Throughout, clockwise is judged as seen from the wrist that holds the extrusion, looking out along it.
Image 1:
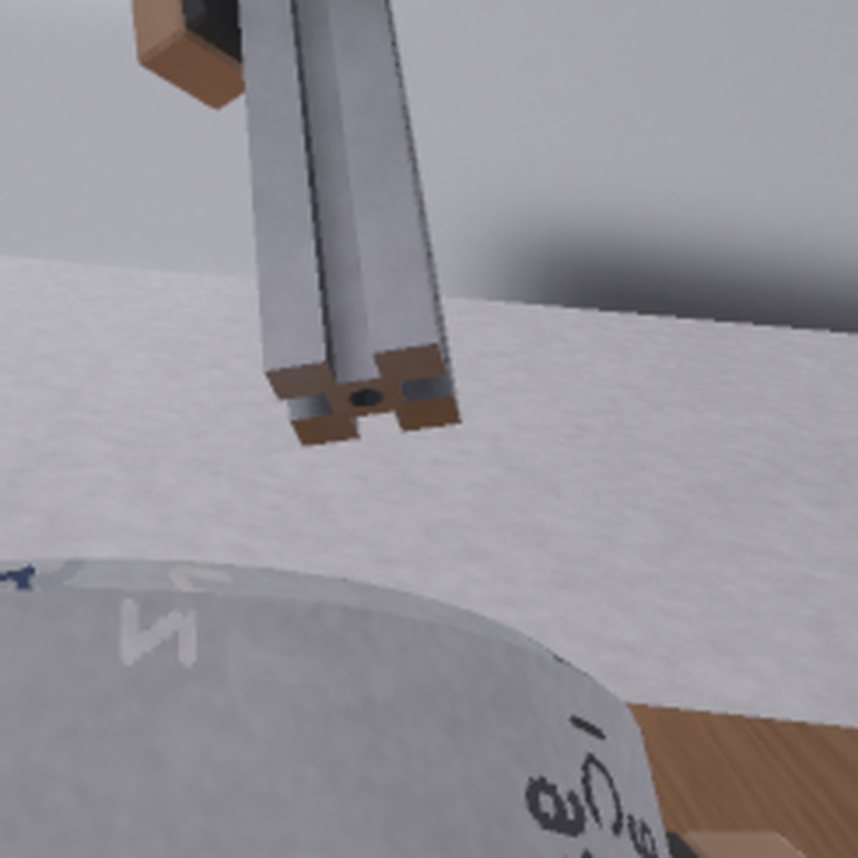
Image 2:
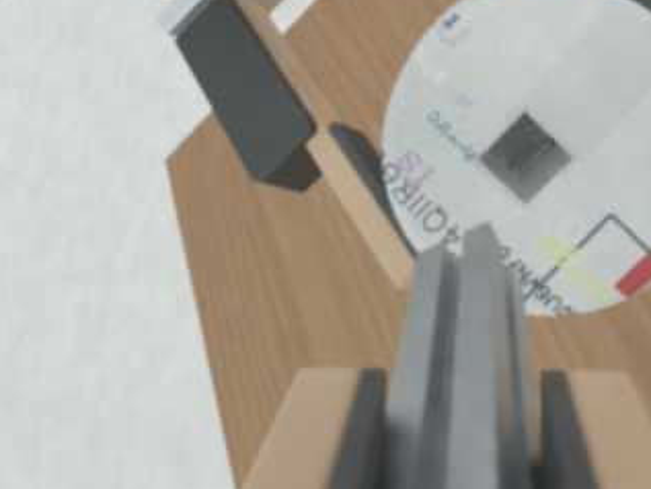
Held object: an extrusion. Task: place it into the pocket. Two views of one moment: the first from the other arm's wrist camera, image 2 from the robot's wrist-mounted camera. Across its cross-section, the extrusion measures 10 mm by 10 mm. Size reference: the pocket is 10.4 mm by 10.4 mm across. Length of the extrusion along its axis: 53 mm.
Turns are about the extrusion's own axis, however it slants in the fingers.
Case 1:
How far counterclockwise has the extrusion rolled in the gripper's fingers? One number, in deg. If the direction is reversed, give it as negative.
26
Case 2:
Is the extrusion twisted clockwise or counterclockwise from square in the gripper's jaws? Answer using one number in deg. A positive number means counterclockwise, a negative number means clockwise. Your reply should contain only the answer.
26
